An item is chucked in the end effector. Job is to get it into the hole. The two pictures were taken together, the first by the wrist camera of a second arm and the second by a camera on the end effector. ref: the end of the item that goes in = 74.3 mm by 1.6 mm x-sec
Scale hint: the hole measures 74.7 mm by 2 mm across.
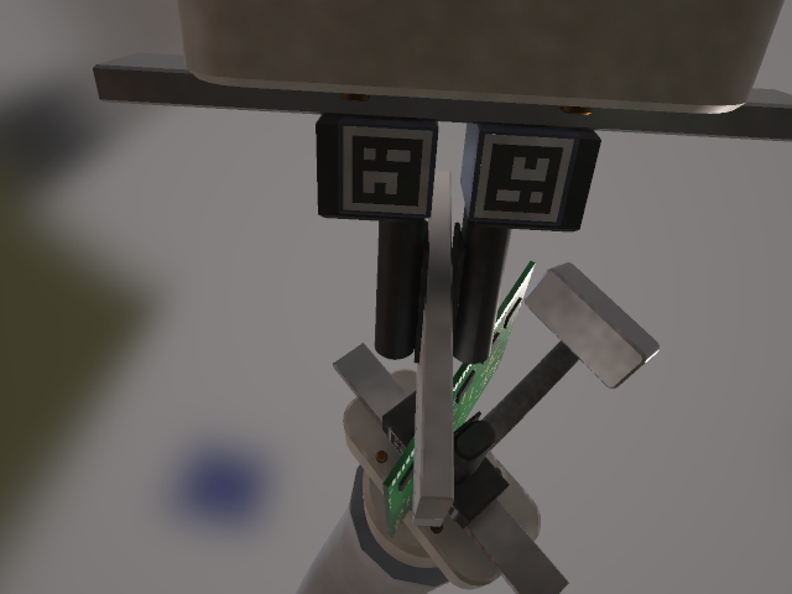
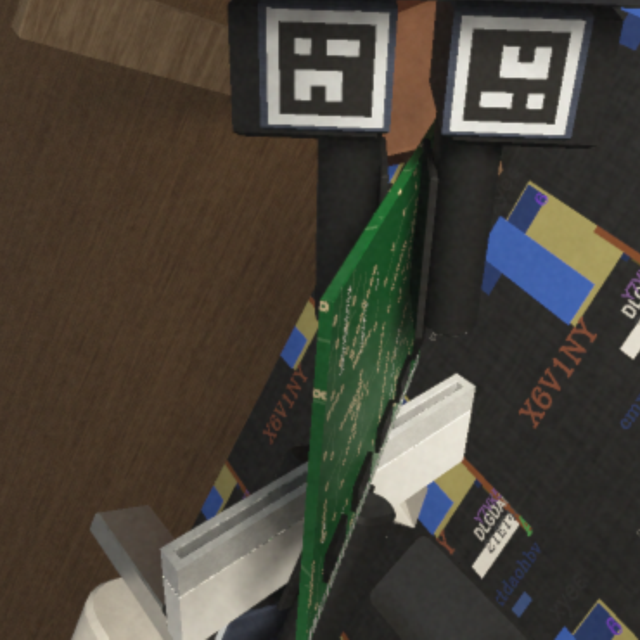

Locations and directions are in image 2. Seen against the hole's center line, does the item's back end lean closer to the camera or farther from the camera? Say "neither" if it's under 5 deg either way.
neither

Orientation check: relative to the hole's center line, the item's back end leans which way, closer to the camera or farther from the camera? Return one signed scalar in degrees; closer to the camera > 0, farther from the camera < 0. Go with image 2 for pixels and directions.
1

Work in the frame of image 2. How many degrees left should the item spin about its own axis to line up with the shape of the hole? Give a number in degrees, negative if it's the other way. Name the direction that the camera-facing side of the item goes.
31

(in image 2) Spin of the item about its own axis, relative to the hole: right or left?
right

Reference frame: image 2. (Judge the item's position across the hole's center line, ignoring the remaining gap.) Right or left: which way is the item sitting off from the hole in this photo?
right

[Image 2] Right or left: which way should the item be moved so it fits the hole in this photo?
left

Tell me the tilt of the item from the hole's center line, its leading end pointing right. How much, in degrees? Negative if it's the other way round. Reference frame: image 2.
-1

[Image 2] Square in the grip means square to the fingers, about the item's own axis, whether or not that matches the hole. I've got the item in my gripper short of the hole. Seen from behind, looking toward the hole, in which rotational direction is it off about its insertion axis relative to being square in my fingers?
Clockwise

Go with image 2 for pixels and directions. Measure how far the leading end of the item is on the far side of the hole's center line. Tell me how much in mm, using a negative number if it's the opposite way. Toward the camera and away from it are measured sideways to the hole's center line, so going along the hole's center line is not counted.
-8

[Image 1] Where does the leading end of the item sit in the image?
[468, 359]

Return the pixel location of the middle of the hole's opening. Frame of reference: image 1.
[429, 355]

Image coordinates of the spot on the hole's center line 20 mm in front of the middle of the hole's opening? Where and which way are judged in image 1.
[423, 388]

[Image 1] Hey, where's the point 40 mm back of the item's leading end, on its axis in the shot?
[454, 416]

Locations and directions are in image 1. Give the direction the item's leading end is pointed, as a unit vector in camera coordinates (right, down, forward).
[0.00, -0.54, -0.84]

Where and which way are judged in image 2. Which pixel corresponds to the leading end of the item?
[369, 476]

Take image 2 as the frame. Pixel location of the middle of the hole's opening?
[339, 456]

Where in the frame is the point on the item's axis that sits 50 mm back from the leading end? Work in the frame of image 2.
[397, 259]

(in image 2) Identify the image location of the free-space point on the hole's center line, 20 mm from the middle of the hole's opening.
[344, 380]

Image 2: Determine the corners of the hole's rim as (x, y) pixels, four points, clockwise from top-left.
[181, 546], [453, 383], [460, 387], [187, 554]

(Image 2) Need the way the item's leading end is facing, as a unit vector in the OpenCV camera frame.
[-0.08, 0.86, 0.50]

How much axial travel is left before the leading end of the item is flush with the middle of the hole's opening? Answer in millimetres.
4 mm

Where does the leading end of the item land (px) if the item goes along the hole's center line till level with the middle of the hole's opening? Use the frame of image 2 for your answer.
[368, 490]

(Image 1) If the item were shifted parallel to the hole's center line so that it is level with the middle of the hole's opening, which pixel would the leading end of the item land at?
[470, 353]
